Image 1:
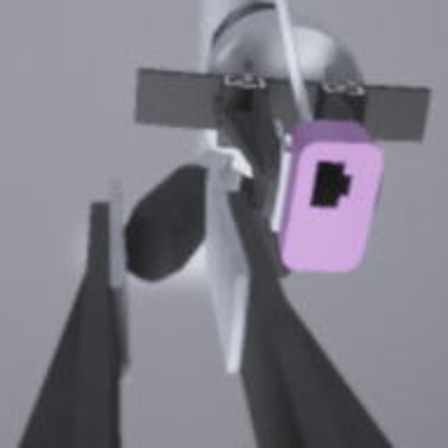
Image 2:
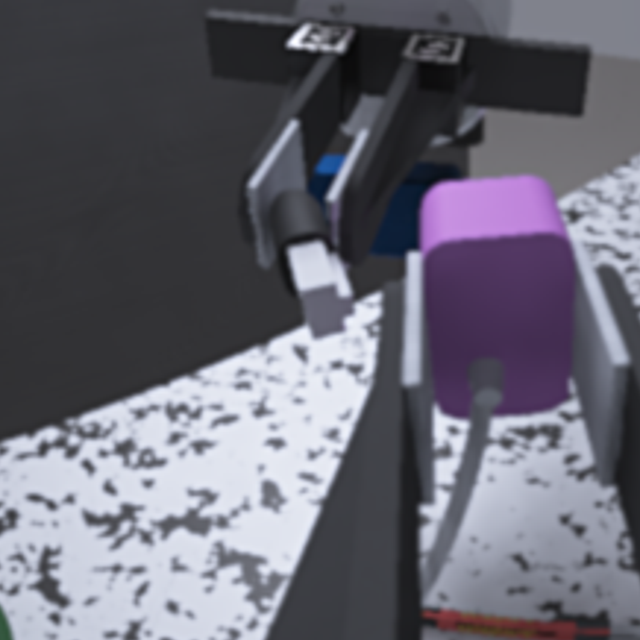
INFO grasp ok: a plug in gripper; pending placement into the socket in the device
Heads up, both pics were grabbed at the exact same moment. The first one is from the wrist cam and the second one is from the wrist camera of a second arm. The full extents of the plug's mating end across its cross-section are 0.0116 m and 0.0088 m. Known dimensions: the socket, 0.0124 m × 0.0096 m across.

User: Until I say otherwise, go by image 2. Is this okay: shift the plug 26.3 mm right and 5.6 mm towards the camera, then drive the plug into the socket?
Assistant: No. Tilt the plug's rear end 18 degrees right and 2 degrees towards the camera, pivoting on its leading end. Then make that move, and slide it straight in.
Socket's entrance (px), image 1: (327, 185)
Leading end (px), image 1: (217, 174)
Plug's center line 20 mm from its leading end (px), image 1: (186, 209)
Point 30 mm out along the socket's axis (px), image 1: (355, 248)
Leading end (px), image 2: (324, 313)
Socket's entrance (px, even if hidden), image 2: (477, 305)
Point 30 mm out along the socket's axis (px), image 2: (467, 218)
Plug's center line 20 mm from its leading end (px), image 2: (306, 255)
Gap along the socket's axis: 2.3 mm
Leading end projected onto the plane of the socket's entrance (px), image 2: (322, 320)
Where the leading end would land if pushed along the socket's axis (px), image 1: (217, 170)
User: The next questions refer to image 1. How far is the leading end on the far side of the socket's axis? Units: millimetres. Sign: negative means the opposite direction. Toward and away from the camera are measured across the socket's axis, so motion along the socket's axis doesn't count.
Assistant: -10.9
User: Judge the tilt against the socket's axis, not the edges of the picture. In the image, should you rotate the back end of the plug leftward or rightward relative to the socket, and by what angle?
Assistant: Rightward, 17°
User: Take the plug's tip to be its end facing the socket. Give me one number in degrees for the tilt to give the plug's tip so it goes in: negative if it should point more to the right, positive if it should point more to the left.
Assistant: +17°
